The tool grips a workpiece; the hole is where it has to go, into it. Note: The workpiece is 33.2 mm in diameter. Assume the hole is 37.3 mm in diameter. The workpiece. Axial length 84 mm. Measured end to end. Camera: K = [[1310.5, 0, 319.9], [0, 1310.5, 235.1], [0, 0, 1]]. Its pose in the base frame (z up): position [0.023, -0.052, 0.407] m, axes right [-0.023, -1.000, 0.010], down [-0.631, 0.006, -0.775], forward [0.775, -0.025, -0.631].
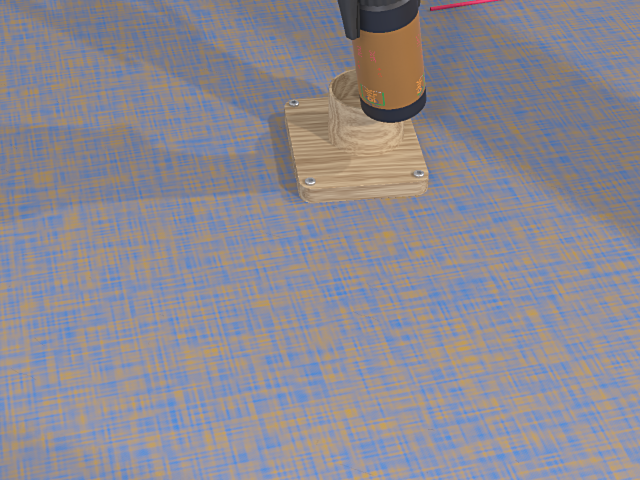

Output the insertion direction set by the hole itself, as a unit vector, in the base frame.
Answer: [0.00, 0.00, -1.00]

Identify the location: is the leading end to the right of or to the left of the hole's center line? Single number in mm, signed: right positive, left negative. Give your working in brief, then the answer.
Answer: Leading end at [393, 103], hole at [367, 88]
Gap along the axis ≈ 4.1 mm
Pushed straight in, it lands at [393, 110]
Its miss has a component of 26.8 px right
Scale that way ≈ 1.96 px/mm
Offset = 26.8 / 1.96 = 13.7 mm
=> 13.7

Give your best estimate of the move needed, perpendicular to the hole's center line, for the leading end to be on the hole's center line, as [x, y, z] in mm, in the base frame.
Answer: [20.6, 12.0, 0.0]

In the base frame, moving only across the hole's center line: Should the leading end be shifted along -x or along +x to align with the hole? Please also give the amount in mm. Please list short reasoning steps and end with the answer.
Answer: Move right ≈ -13.7 mm, along [-0.08, -1.00, 0.00]
Move to the far side ≈ 19.5 mm, along [1.00, -0.08, 0.00]
x: -13.7 × -0.08 + 19.5 × 1.0 = 20.6 mm
=> 20.6 mm +x

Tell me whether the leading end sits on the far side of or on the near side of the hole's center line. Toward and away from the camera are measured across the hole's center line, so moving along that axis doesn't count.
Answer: near side

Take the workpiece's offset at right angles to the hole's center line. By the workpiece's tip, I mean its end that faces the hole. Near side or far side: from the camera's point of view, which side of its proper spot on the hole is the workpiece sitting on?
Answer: Near side

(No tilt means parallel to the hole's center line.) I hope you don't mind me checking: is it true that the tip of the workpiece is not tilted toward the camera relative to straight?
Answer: Yes

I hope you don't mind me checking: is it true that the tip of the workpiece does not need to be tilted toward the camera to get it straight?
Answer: No

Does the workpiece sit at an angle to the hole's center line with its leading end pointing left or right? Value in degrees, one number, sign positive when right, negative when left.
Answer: 7

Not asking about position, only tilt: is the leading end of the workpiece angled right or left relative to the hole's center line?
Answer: right

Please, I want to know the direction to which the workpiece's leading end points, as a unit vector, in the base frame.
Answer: [0.12, -0.14, -0.98]

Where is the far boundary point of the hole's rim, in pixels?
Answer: [368, 69]

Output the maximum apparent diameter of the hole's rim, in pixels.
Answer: 72

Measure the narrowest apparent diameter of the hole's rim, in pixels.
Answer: 39

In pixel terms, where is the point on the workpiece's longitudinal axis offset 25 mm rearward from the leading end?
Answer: [389, 64]

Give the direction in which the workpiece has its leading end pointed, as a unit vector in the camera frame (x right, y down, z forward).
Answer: [0.13, 0.69, 0.72]

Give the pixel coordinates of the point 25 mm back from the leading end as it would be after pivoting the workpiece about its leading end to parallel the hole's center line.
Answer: [396, 60]

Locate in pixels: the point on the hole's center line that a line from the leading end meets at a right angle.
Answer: [367, 81]
